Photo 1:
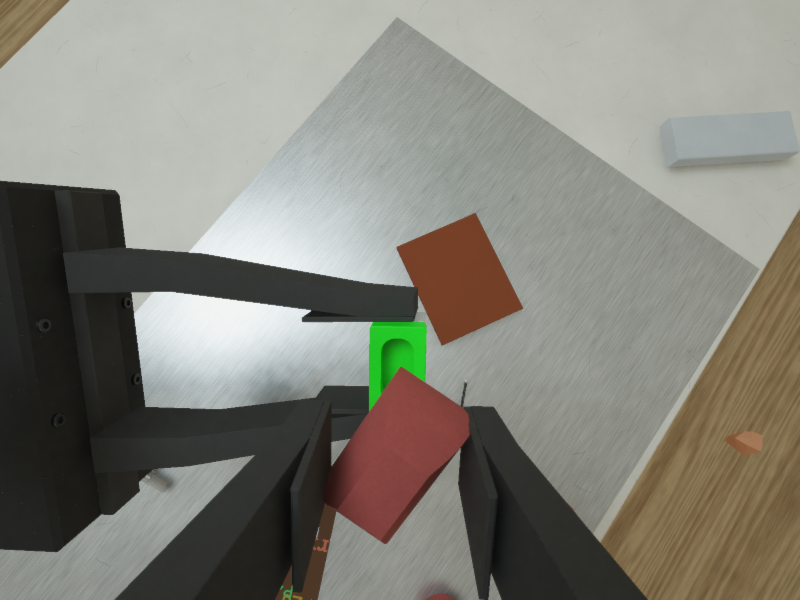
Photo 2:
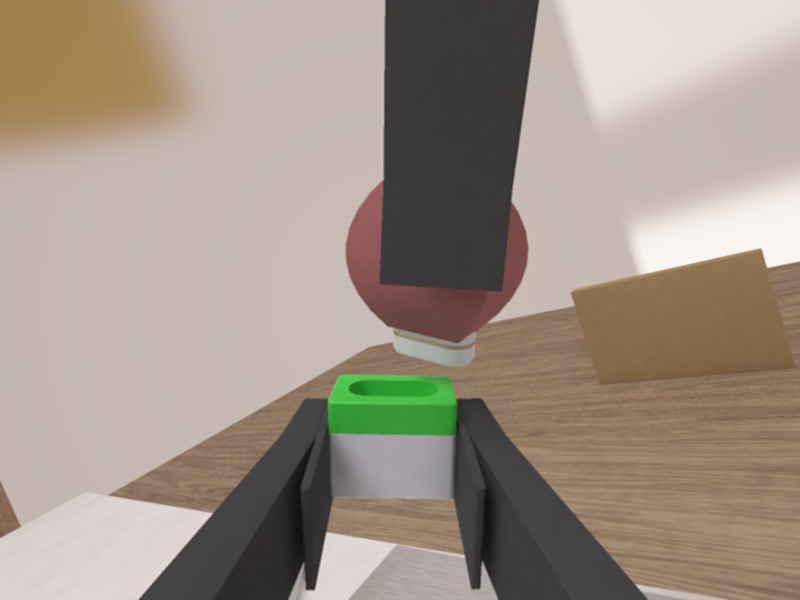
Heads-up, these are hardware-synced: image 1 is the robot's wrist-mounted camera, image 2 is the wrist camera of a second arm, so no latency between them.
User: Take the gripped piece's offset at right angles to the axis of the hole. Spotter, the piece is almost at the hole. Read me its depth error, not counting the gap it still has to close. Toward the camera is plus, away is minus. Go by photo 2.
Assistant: -4 mm

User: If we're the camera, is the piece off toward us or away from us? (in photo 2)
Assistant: away from us

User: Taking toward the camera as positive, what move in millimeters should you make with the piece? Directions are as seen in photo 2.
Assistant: 4 mm

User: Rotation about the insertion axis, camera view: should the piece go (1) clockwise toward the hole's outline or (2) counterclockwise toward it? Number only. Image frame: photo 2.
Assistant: 2

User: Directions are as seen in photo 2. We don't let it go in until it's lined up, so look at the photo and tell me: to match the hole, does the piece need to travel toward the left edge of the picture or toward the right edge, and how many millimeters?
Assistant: Toward the left edge, 10 mm

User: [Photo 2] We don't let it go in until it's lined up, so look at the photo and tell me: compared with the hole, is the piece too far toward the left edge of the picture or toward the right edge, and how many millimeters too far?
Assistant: Toward the right edge, 10 mm

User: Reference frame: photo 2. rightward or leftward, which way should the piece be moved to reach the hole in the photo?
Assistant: leftward

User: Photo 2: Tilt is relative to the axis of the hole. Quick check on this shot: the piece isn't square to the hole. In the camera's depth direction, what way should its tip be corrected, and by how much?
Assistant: Toward the camera, 5°

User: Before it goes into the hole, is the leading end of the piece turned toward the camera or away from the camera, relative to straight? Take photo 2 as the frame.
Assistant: away

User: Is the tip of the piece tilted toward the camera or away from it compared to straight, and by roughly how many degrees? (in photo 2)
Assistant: Away from the camera, 5°

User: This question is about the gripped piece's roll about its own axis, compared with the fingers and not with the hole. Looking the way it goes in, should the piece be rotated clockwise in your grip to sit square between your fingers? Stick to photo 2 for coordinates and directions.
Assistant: No

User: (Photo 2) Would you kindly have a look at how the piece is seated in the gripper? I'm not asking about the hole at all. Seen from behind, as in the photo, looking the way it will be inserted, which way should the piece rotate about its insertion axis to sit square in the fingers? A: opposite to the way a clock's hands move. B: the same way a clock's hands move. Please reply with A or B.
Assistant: A

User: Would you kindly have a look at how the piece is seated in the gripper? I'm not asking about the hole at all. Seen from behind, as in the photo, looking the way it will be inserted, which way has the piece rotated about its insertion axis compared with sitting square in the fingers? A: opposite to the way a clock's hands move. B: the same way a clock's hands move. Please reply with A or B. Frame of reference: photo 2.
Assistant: B
